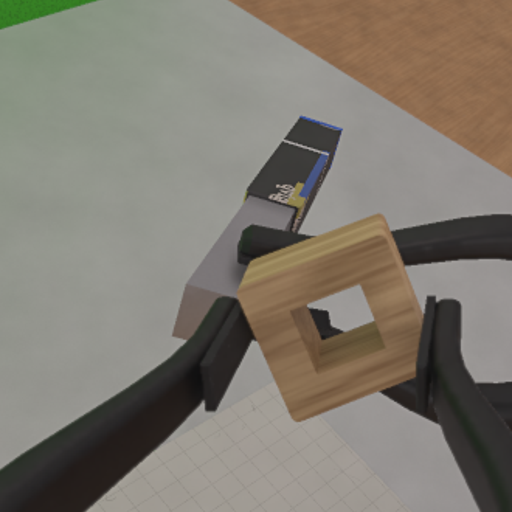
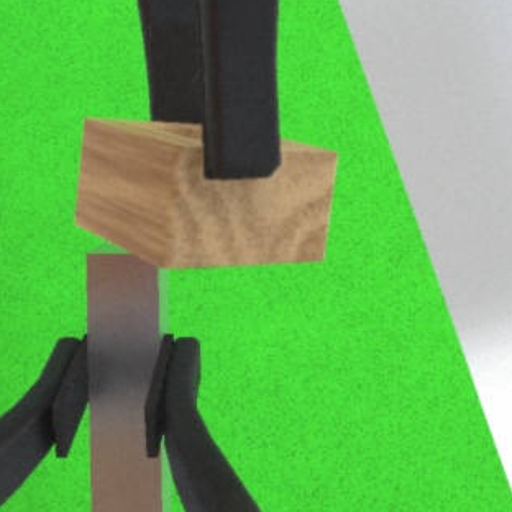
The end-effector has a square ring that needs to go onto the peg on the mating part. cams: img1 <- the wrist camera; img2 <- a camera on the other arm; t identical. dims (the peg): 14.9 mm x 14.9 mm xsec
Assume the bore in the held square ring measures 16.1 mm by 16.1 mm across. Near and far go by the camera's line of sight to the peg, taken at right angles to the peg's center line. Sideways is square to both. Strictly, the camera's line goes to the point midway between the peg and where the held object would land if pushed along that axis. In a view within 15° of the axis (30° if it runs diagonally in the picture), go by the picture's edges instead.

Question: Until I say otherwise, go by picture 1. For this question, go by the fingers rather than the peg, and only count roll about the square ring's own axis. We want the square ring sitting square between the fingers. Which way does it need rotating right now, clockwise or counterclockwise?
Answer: It needs rotating clockwise, by 20°.
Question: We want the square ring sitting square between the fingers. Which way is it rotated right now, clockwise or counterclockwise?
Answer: Right now it's rotated counterclockwise, by 20°.
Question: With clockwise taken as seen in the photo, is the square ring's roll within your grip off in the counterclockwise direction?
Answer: Yes
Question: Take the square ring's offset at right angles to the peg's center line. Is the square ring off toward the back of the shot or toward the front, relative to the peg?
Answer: Toward the front
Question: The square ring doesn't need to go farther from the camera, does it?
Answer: Yes, it does.
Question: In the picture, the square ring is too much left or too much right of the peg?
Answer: Too much right
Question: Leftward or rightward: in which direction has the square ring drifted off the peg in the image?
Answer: Rightward
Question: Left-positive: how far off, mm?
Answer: -27.1 mm
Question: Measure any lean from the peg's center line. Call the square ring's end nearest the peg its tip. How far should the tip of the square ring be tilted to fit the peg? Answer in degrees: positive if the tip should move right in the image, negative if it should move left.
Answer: +3°
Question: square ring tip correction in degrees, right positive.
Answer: 3
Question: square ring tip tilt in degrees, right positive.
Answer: -3
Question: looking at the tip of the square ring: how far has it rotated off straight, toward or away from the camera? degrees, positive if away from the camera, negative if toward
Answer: +8°
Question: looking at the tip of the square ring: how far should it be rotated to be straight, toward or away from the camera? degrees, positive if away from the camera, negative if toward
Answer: -8°
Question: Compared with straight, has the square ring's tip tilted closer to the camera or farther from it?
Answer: Farther from the camera.
